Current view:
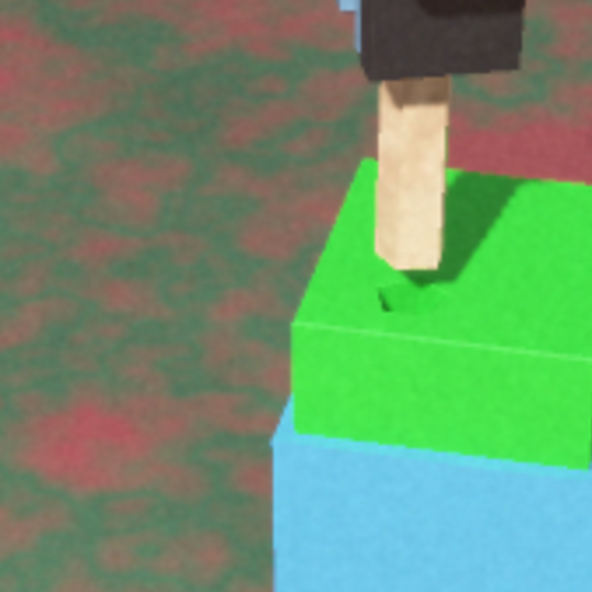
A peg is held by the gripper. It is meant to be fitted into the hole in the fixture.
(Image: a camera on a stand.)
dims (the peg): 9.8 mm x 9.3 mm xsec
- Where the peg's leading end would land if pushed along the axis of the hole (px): (410, 296)
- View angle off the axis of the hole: 58.4 degrees
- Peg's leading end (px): (411, 256)
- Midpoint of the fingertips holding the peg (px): (422, 25)
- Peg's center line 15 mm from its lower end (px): (415, 157)
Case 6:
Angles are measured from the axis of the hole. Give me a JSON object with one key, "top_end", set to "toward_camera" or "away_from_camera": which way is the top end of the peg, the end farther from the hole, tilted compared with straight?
{"top_end": "away_from_camera"}
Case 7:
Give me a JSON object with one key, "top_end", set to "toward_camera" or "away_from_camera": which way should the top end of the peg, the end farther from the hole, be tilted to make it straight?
{"top_end": "toward_camera"}
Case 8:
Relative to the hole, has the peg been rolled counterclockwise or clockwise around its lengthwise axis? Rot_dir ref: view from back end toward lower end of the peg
Counterclockwise
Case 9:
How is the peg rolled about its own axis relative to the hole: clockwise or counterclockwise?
Counterclockwise
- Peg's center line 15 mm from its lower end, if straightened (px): (413, 160)
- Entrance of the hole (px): (410, 296)
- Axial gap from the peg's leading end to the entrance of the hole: 0.006 m
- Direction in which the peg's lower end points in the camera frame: [-0.04, 0.77, 0.63]
